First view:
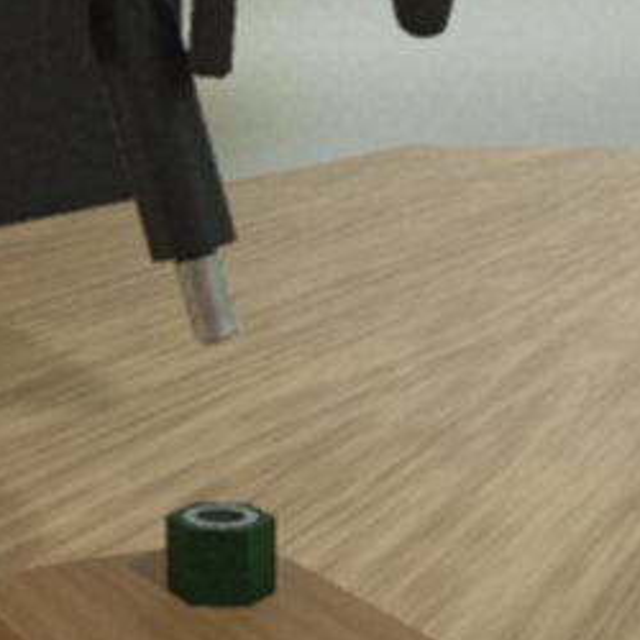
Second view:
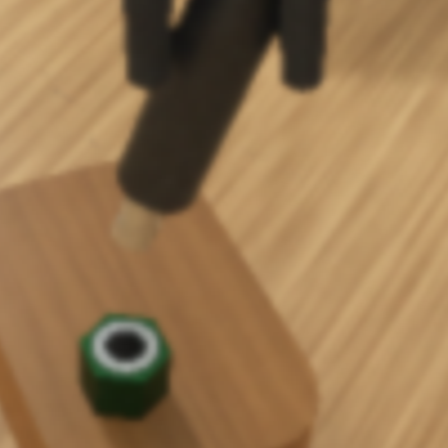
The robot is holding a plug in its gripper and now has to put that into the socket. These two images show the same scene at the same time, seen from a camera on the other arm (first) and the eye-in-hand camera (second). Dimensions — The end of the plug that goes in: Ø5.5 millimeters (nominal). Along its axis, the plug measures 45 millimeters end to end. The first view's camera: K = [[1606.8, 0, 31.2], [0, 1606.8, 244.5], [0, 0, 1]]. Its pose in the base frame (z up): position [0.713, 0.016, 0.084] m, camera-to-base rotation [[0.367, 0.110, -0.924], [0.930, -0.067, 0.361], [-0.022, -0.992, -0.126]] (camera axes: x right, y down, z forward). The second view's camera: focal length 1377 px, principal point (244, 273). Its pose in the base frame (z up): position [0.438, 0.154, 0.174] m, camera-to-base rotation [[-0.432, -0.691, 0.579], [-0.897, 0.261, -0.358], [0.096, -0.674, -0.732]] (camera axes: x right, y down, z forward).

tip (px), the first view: (219, 340)
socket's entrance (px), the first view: (220, 516)
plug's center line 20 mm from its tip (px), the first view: (174, 176)
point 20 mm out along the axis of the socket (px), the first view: (219, 350)
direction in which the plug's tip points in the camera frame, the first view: [0.27, 0.96, 0.08]
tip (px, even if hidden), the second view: (131, 239)
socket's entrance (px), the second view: (125, 346)
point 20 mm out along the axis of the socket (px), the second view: (130, 246)
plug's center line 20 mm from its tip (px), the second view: (180, 130)
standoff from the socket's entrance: 21.3 mm
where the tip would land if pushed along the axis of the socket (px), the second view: (125, 346)
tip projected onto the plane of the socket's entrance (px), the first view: (220, 516)
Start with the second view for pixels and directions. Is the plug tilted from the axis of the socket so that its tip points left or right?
left
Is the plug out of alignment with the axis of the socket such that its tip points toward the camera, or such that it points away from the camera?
away
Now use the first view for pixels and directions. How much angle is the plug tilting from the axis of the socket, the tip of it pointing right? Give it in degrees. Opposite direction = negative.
15
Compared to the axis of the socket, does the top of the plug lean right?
no
